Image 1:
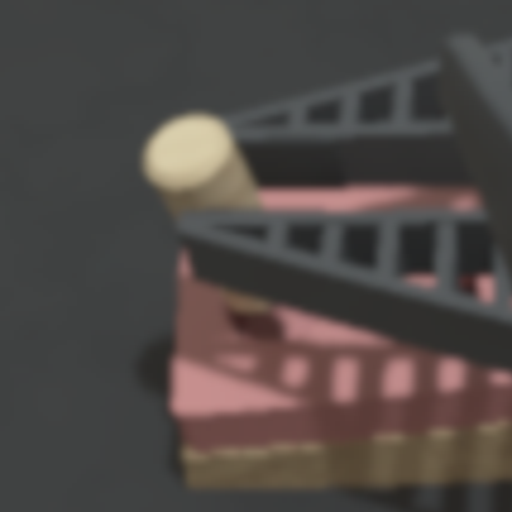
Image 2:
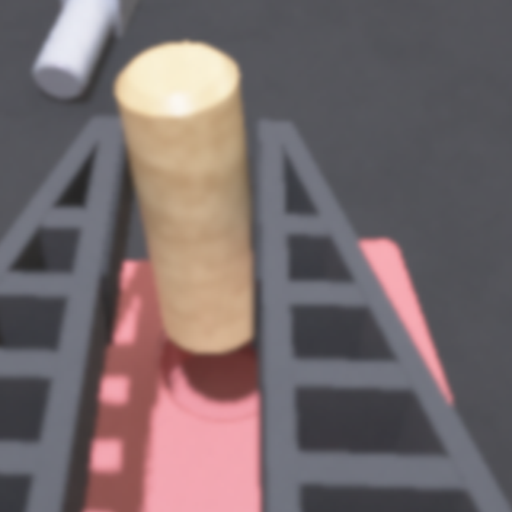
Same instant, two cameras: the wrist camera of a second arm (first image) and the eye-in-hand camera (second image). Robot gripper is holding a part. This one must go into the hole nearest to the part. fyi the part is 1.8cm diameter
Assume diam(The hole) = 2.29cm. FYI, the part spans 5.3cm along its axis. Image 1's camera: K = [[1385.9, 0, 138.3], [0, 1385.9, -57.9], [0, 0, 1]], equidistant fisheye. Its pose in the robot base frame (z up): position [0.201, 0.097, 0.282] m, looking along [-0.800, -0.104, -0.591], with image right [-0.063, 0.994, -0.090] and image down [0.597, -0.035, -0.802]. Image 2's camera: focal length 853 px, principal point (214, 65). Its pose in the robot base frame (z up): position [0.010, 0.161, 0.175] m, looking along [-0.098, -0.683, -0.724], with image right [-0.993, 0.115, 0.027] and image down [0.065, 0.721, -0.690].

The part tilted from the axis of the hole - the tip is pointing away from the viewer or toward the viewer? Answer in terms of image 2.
toward
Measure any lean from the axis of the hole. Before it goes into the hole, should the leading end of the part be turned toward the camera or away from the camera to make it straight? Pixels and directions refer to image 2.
away
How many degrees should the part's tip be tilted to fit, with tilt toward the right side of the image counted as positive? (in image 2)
-7°
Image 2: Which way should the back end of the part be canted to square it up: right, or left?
It should be canted right.
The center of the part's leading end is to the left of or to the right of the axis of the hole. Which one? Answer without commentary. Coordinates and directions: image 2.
left
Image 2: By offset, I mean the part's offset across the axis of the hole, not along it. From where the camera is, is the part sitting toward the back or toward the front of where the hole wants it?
back
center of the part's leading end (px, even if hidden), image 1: (260, 282)
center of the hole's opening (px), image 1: (275, 301)
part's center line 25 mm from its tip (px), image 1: (226, 223)
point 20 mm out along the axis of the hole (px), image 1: (262, 246)
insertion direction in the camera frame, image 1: [0.22, 0.79, 0.57]
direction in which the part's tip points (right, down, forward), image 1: [0.36, 0.70, 0.62]
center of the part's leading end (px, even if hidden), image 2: (214, 318)
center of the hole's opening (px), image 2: (222, 356)
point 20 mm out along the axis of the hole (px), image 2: (224, 290)
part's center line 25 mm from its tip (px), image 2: (197, 213)
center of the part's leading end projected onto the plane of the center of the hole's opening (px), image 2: (214, 347)
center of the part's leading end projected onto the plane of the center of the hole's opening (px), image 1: (266, 306)
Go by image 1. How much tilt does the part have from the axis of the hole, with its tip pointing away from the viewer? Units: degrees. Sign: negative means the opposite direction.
5
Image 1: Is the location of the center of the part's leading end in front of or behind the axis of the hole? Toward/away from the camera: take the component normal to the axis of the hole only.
in front
